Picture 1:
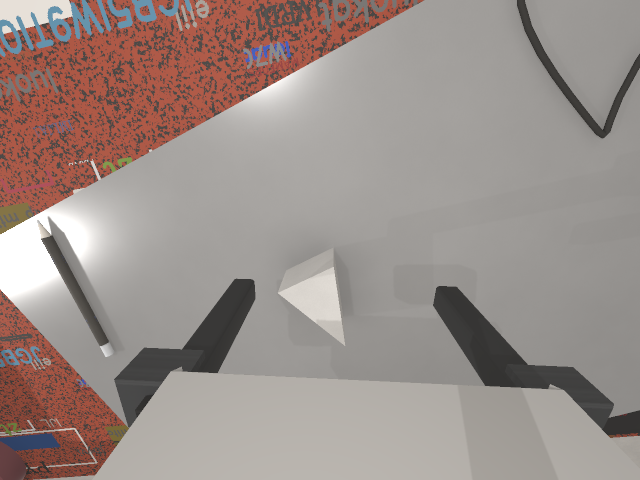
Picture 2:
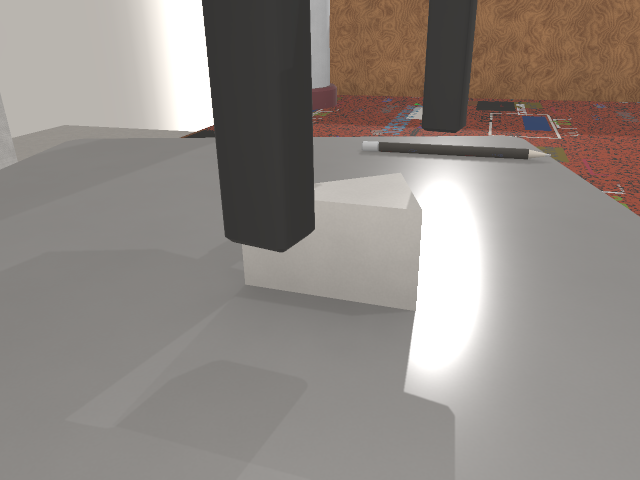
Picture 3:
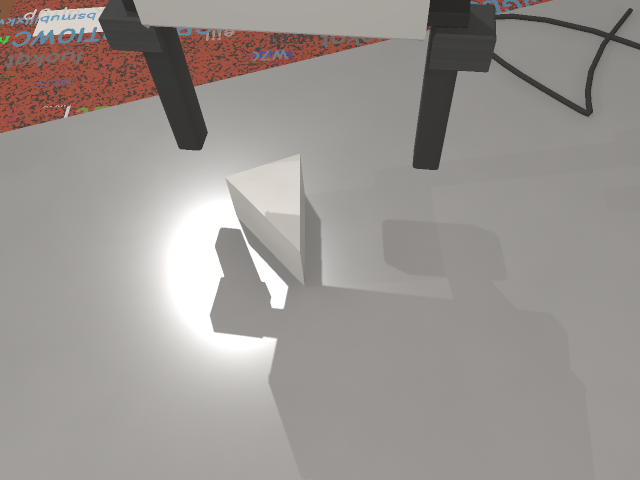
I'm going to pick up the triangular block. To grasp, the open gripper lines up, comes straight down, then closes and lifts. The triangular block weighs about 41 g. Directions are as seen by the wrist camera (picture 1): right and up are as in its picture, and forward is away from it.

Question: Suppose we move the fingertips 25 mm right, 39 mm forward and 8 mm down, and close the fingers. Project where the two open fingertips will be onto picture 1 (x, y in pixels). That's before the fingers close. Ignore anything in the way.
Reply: (301, 289) and (445, 294)

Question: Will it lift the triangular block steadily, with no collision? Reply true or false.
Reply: false

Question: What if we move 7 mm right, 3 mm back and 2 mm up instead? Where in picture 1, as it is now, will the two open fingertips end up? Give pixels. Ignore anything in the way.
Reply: (266, 286) and (447, 293)

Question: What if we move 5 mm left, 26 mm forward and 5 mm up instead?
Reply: (258, 275) and (411, 280)
